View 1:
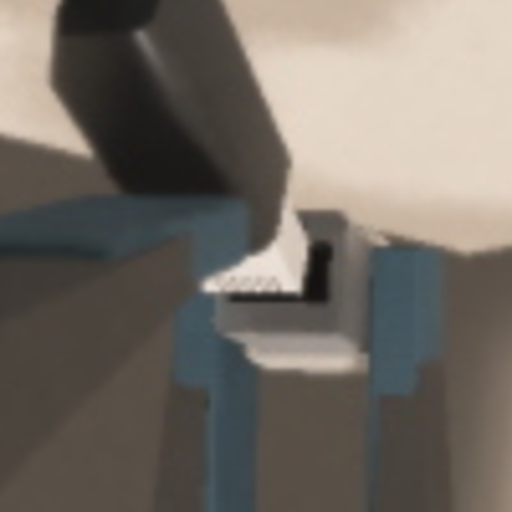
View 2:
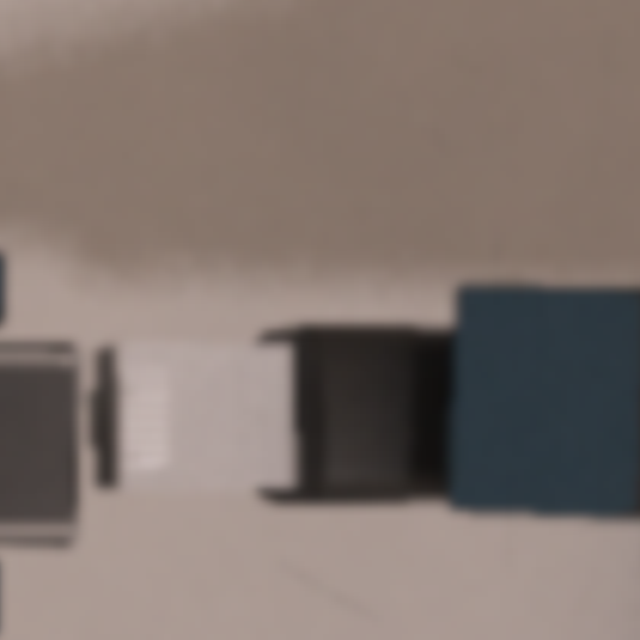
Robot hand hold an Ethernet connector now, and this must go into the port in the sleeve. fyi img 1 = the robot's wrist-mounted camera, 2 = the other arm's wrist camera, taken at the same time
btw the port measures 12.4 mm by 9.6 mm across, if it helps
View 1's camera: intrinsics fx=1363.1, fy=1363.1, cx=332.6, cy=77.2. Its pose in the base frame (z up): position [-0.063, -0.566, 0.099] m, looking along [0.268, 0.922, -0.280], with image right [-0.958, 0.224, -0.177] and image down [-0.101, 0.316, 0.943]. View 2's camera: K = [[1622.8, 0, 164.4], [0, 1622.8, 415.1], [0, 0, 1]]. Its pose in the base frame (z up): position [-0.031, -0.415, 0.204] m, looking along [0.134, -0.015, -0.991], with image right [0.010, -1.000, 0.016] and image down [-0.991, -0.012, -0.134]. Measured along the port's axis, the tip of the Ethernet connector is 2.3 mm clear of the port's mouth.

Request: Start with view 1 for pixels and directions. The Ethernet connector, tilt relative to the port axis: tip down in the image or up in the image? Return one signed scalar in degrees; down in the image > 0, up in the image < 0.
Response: 19
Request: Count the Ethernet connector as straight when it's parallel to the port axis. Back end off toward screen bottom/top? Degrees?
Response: Toward screen top, 19°
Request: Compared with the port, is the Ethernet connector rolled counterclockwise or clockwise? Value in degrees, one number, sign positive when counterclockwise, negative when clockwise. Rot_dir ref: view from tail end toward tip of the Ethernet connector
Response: 0
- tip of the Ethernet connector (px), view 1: (257, 268)
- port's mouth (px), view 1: (280, 271)
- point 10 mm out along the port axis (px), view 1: (257, 255)
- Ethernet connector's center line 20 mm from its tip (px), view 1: (208, 175)
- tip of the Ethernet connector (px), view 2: (106, 417)
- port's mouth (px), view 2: (76, 444)
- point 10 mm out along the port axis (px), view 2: (202, 446)
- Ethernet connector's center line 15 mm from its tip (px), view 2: (280, 416)
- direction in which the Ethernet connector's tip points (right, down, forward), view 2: [-0.94, 0.01, -0.33]
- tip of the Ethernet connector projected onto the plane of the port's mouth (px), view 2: (77, 417)
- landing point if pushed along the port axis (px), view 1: (263, 271)
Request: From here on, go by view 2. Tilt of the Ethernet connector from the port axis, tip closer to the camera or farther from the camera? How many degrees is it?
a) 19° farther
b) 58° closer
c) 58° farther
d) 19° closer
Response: d
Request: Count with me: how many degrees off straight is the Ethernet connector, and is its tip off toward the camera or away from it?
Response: 19 degrees, toward the camera.
